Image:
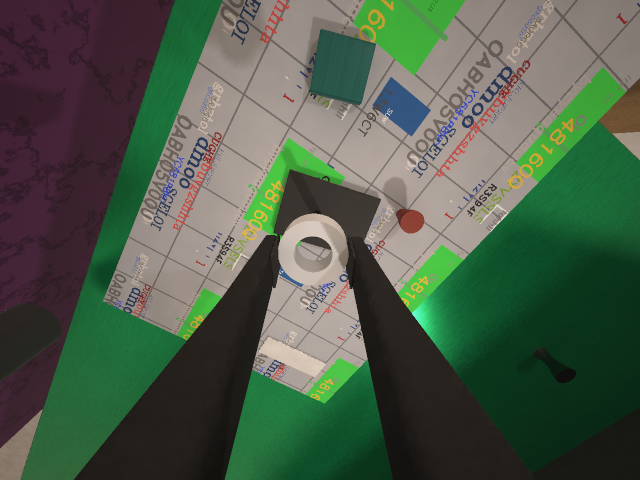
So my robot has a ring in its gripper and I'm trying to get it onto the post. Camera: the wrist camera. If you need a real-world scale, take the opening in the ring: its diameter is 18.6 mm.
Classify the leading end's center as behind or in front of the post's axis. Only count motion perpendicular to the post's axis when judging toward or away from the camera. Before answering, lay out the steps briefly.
Leading end at (314, 244), post at (316, 233)
Gap along the axis ≈ 67.4 mm
Pushed straight on, it lands at (316, 213)
Its miss has a component of 20.1 px toward the viewer
Scale that way ≈ 1.19 px/mm
Offset = 20.1 / 1.19 = 16.9 mm
So: In front
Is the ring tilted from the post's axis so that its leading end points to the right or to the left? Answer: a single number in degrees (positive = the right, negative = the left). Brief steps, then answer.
Leading end at (314, 244)
10 mm back along its center line: (313, 251)
If it were straight, that would be at (314, 252)
The difference has a component of 0.7 px to the left
At about 2.05 px/mm, that's 0.7 / 2.05 = 0.3 mm
Its tail end leans asin(0.3 / 10) = 2° that way, so its leading end points to the right
So: 2
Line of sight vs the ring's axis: 22 degrees
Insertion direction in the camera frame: [0.00, -0.35, 0.94]
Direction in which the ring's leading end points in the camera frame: [0.04, -0.35, 0.94]
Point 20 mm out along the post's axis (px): (315, 241)
